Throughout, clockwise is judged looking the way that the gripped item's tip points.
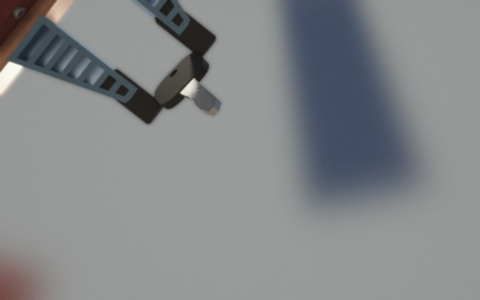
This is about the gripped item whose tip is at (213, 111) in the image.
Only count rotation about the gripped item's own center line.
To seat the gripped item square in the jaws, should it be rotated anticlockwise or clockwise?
Clockwise
